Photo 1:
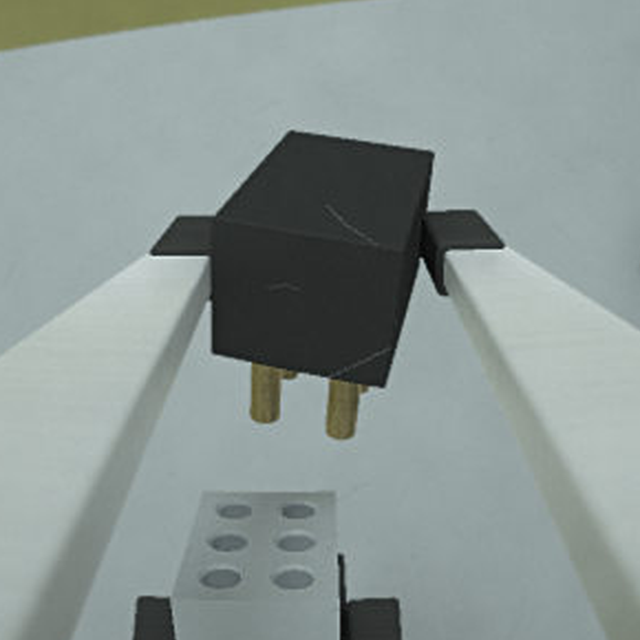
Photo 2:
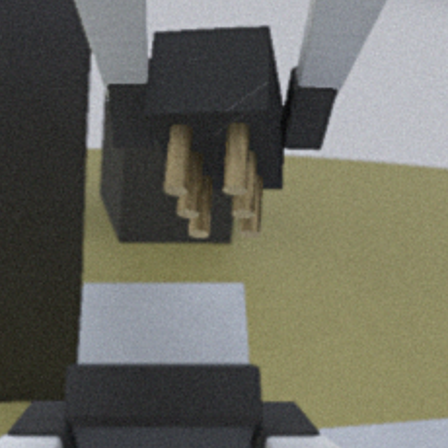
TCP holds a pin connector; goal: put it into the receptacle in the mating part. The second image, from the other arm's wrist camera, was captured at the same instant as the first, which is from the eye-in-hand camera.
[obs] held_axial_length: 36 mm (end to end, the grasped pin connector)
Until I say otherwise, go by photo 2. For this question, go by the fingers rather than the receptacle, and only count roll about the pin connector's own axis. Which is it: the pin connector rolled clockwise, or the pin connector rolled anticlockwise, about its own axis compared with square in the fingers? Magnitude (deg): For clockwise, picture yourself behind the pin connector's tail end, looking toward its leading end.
13.7° clockwise
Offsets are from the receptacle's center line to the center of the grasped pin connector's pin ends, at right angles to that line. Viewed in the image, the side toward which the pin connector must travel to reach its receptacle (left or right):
Left
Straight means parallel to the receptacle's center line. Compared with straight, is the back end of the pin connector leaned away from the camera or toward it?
Toward the camera
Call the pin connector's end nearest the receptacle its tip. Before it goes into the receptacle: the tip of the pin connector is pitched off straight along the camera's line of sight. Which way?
Away from the lens
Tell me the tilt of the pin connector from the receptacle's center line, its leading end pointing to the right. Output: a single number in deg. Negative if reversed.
-5.9
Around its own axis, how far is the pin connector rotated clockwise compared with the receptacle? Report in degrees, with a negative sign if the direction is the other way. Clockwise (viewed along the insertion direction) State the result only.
12.9
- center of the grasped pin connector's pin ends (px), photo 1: (320, 378)
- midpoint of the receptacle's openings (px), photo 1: (262, 540)
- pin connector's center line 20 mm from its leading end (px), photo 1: (329, 275)
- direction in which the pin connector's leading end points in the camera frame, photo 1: [-0.08, 0.93, 0.35]
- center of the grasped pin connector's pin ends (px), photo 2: (215, 213)
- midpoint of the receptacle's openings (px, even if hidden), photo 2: (163, 340)
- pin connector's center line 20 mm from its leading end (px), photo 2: (221, 132)
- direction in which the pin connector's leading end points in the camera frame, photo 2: [-0.09, 0.98, -0.19]
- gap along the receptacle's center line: 31.2 mm
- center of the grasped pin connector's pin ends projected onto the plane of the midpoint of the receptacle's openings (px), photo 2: (221, 341)
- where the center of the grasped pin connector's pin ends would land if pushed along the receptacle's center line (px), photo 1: (324, 539)
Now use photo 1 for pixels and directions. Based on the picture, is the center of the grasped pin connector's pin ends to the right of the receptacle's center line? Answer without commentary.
yes
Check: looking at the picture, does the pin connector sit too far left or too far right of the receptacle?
Too far right
